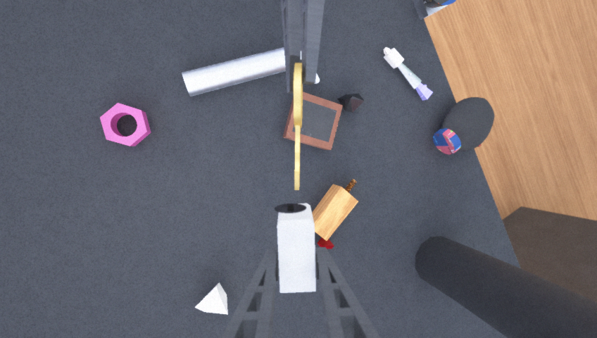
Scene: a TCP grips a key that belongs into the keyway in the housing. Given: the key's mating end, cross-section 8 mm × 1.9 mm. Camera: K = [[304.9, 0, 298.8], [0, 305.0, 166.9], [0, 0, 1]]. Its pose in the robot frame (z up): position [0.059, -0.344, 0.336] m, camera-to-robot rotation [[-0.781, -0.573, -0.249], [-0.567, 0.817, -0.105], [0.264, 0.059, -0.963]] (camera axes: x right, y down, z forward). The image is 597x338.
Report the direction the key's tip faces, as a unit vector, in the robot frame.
[-0.57, 0.82, 0.02]

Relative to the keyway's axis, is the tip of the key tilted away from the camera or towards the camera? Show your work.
If it were straight, the key would be seen about 76° from end-on
It's seen about 84° from end-on
Its rear end leans 84 - 76 = 8° away from the camera, so its tip points towards the camera
=> towards

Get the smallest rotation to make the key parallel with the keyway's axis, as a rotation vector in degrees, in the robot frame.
[-6, -4, 5]

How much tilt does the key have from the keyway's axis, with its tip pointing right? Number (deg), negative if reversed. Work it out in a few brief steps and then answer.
Tip at [296, 189]
50 mm back along its center line: [298, 74]
If it were straight, that would be at [293, 71]
The difference has a component of 5.9 px right
At about 2.37 px/mm, that's 5.9 / 2.37 = 2.5 mm
Its rear end leans asin(2.5 / 50) = 3° that way, so its tip points left
=> -3

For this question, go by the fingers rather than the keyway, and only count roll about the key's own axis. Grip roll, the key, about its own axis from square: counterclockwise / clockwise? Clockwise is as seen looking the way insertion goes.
clockwise

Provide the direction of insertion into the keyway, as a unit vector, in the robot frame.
[-0.63, 0.77, -0.10]
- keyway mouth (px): [290, 208]
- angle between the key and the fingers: 0°
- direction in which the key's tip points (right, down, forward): [-0.02, 1.00, 0.04]
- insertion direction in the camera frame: [0.03, 0.98, 0.18]
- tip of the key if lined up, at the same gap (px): [289, 191]
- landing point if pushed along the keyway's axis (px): [297, 205]
